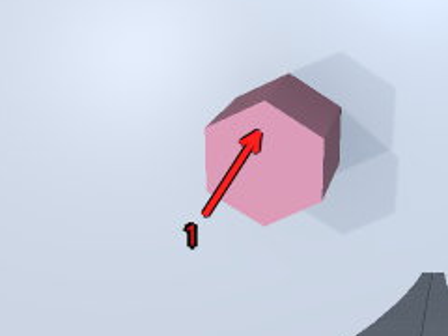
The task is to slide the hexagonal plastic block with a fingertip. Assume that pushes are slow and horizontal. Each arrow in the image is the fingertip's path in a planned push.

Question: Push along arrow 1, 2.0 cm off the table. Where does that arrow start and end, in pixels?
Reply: From [205, 213] to [257, 133]

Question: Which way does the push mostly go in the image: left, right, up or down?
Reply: up

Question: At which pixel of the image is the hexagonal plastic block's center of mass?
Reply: [277, 147]

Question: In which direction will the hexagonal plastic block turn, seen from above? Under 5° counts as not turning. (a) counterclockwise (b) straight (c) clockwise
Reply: c
